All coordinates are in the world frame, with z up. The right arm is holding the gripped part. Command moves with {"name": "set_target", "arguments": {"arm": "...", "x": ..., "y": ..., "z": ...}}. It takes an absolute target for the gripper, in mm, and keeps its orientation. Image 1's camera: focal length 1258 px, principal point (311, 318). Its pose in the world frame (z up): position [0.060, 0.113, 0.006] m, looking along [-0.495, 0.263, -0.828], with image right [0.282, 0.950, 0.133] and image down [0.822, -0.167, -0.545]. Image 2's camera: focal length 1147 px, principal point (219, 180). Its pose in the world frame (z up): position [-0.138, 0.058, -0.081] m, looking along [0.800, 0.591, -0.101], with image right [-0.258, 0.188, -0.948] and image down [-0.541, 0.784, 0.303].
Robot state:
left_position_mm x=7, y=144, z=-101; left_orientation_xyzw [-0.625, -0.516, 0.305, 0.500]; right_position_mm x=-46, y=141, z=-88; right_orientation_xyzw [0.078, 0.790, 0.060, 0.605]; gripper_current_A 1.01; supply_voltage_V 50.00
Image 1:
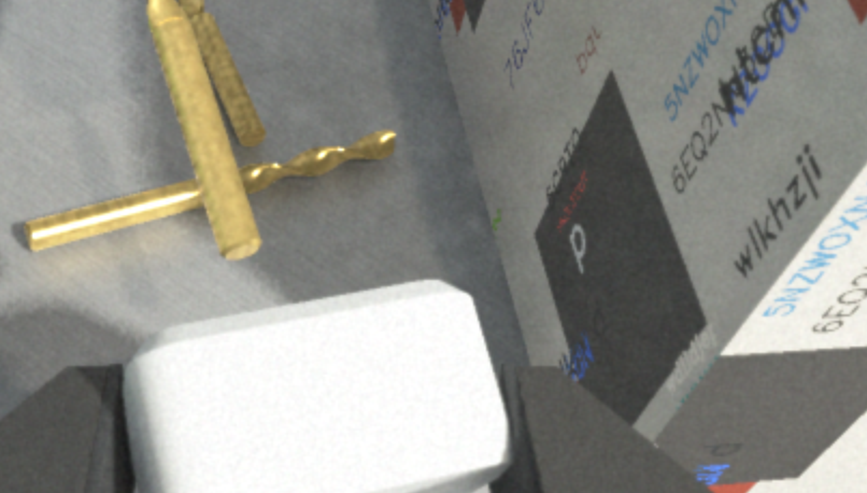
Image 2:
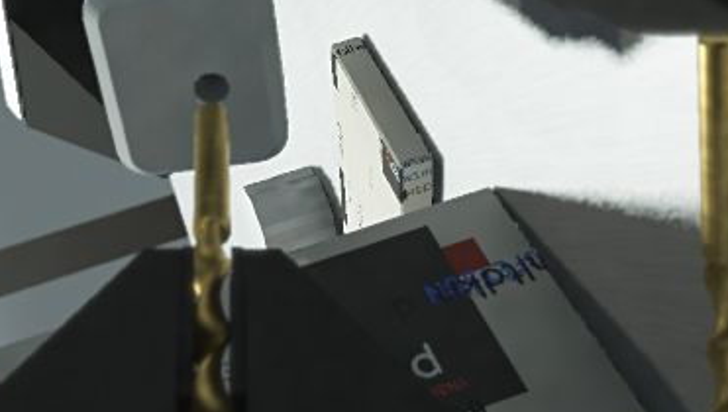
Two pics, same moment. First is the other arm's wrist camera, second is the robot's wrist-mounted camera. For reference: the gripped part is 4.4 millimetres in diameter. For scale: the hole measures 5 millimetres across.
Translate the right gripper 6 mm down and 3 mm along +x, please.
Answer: {"name": "set_target", "arguments": {"arm": "right", "x": -43, "y": 141, "z": -94}}
